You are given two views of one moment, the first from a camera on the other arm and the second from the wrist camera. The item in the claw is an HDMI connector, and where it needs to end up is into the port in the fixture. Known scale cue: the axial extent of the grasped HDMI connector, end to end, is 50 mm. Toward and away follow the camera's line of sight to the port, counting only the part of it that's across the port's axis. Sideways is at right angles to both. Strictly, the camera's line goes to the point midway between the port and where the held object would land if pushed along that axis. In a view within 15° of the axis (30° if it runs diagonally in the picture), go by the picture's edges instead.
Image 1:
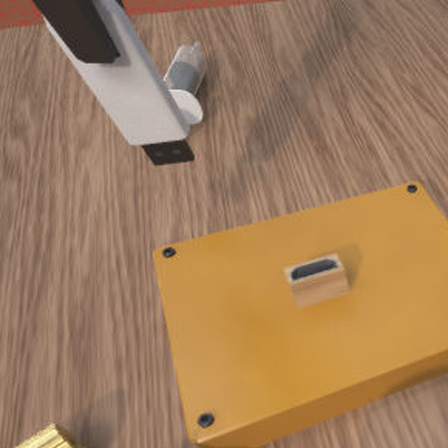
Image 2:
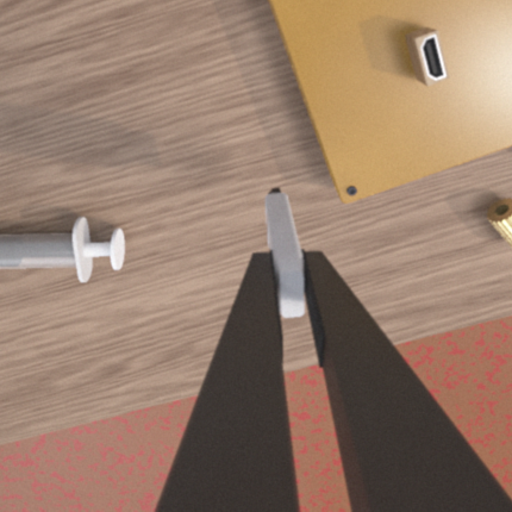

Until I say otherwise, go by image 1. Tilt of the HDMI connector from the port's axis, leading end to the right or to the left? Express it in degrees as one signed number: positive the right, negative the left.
4.8

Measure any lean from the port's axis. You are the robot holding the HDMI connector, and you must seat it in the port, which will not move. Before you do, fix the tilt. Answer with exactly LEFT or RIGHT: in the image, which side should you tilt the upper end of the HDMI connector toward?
RIGHT

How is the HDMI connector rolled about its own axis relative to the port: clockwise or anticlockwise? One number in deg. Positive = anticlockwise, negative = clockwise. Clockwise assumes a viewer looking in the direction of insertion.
-17.0

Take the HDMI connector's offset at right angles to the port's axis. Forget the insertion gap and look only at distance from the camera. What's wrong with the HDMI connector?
Too far from the camera.
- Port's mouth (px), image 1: (313, 268)
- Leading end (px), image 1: (175, 160)
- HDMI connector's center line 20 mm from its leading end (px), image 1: (140, 104)
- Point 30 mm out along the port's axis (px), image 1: (287, 185)
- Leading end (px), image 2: (274, 204)
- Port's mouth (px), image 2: (432, 58)
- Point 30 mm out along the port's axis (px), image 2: (471, 75)
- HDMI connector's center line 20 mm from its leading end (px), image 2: (280, 234)
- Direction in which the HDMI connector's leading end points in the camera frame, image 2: [-0.05, -0.42, 0.91]
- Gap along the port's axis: 4.4 mm
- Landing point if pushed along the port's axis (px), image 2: (273, 198)
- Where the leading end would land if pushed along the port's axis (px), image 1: (181, 171)

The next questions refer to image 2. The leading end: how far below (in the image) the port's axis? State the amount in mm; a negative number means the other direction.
52.7

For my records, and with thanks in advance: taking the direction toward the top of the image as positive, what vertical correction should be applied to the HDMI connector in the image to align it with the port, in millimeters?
+52.7 mm
